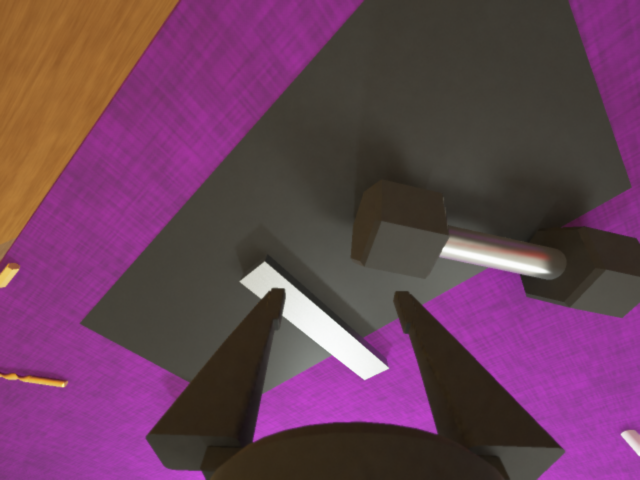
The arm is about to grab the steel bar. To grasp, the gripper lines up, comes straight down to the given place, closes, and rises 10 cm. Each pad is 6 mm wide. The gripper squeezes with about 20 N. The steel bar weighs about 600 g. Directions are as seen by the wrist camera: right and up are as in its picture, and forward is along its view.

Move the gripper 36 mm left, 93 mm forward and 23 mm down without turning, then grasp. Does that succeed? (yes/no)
no

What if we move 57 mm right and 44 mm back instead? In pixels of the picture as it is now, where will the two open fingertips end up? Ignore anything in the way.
[412, 316] and [568, 320]

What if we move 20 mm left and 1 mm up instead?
[251, 292] and [358, 295]

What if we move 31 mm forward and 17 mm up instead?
[291, 259] and [380, 261]

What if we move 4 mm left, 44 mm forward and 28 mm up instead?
[289, 243] and [371, 245]
